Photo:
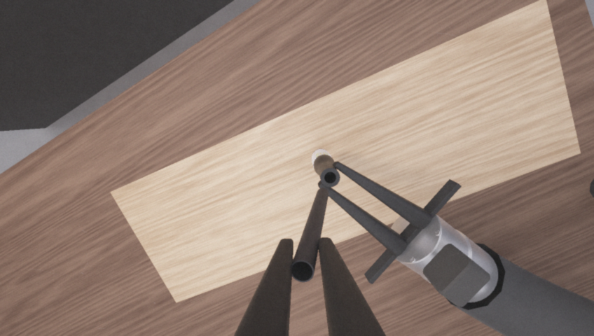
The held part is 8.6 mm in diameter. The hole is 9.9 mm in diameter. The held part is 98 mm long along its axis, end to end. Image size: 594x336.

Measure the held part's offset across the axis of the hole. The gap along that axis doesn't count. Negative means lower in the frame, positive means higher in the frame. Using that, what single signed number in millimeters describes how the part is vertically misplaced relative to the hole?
-5.0 mm

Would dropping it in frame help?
No

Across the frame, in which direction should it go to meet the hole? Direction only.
right

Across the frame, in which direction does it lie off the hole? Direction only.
left
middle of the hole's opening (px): (330, 177)
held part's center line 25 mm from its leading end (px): (319, 205)
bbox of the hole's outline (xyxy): [324, 171, 336, 183]
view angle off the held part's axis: 17 deg
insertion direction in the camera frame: [0.02, -0.18, 0.98]
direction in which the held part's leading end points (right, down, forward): [0.17, -0.19, 0.97]
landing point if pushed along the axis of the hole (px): (319, 183)
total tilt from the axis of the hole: 9 deg
